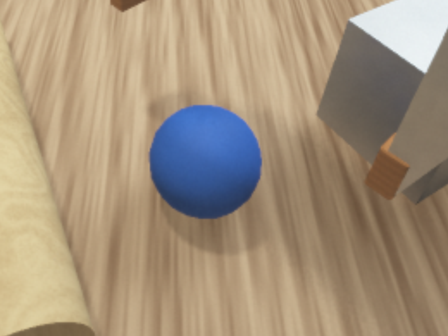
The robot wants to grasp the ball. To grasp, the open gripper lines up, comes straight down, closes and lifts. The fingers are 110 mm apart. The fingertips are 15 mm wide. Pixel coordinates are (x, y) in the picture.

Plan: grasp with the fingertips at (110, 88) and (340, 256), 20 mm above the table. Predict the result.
It's held firmly, and lifts cleanly.
